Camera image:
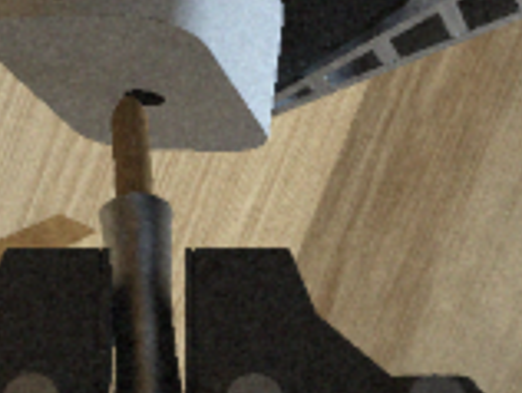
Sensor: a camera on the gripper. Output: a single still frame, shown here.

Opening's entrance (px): [144, 97]
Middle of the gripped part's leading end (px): [128, 101]
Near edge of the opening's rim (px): [145, 90]
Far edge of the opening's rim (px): [143, 104]
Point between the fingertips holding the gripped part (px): [148, 278]
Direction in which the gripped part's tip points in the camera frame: [-0.08, -0.83, 0.55]
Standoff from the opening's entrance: 0.4 mm
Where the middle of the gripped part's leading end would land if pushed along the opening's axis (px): [128, 98]
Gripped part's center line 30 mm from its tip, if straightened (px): [86, 375]

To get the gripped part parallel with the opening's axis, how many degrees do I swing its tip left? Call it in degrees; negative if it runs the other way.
-10

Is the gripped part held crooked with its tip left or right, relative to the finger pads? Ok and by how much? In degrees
Left, 4°

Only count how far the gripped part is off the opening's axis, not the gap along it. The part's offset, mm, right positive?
-1.7 mm

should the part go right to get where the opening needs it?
yes

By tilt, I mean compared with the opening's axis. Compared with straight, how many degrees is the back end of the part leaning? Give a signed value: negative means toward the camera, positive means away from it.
-19°

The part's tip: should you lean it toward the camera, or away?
toward
